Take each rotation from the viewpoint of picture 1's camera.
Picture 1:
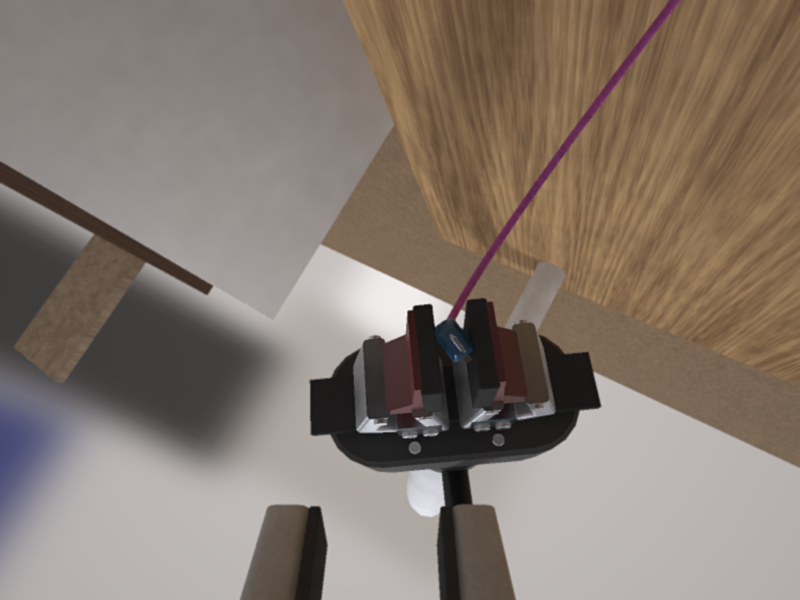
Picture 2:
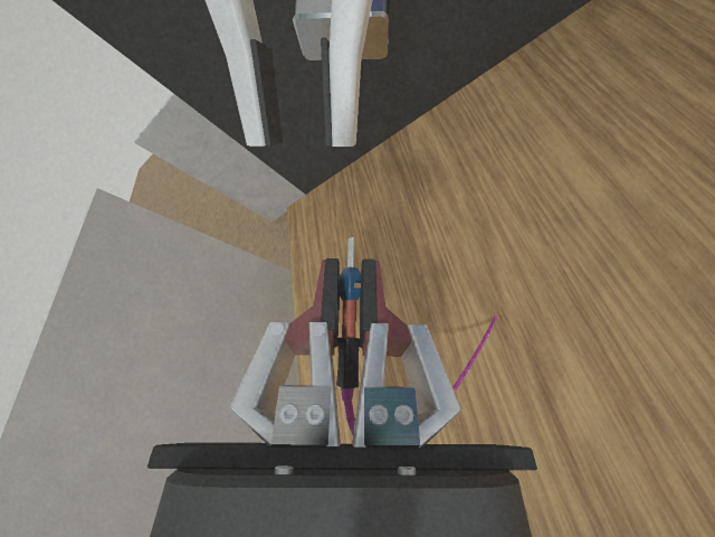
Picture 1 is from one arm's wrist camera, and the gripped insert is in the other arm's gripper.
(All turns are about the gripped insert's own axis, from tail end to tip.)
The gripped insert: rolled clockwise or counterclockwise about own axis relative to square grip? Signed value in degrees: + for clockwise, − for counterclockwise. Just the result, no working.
-30
